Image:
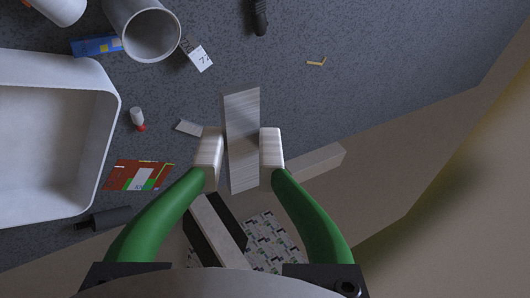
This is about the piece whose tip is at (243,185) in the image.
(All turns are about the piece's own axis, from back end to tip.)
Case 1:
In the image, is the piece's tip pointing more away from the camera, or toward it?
away
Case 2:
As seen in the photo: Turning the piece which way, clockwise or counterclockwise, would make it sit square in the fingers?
clockwise
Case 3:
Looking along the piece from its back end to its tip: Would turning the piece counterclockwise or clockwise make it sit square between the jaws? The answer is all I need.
clockwise
